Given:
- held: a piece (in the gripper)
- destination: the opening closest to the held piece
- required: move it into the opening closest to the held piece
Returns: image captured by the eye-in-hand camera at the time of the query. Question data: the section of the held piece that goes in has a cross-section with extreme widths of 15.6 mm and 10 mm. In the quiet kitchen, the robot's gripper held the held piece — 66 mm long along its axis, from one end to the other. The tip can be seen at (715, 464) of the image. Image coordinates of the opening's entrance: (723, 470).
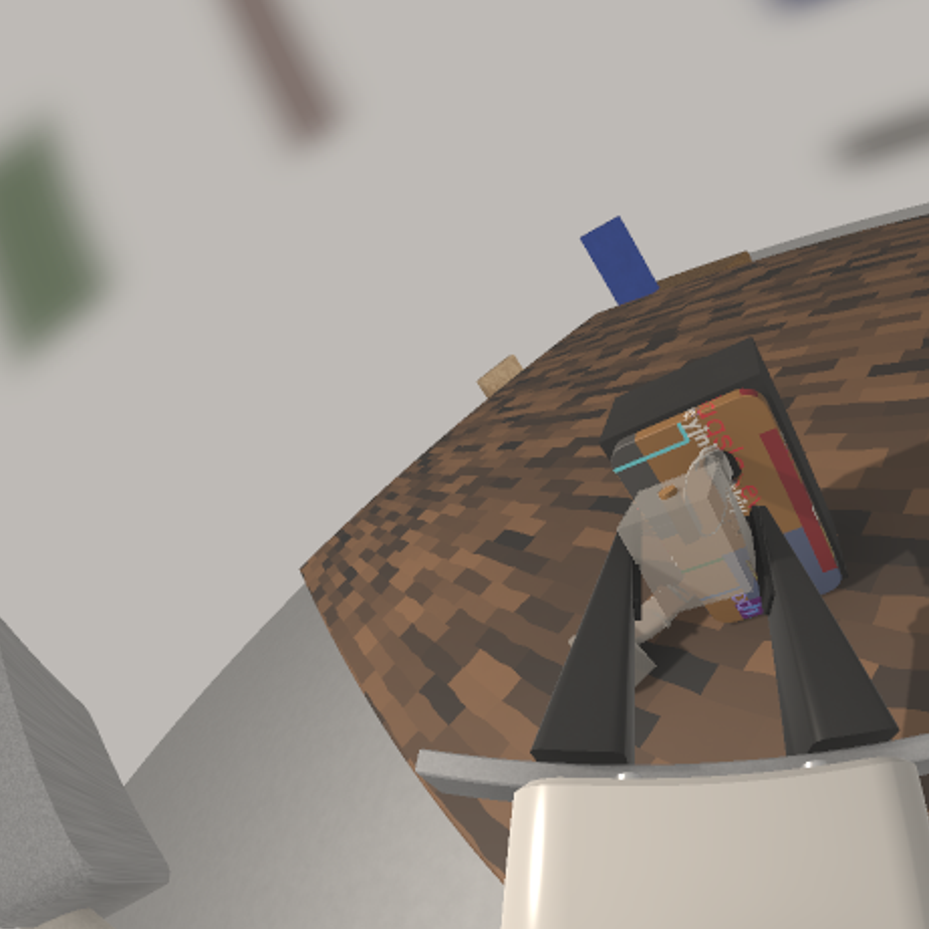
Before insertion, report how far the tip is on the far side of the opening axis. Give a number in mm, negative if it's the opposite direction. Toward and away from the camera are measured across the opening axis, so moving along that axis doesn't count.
-4

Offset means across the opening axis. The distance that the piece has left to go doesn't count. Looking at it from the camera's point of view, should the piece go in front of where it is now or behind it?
behind

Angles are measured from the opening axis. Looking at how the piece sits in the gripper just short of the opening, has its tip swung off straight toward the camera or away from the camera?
Its tip has swung 10° away from the camera.

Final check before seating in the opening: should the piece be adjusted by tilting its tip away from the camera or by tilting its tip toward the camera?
It should be adjusted by tilting its tip 10° toward the camera.

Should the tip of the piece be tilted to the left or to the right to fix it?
The tip should be tilted to the left.

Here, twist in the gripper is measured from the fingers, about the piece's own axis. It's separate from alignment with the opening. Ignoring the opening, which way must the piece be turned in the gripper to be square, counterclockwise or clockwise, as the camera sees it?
It must be turned clockwise in the gripper.

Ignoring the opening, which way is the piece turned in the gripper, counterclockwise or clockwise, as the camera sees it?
It's turned counterclockwise in the gripper.
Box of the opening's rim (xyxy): [703, 451, 742, 489]
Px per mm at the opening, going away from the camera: 2.2
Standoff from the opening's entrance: 2 mm
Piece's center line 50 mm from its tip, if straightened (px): (715, 556)
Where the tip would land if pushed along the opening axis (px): (715, 462)
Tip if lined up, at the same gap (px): (723, 473)
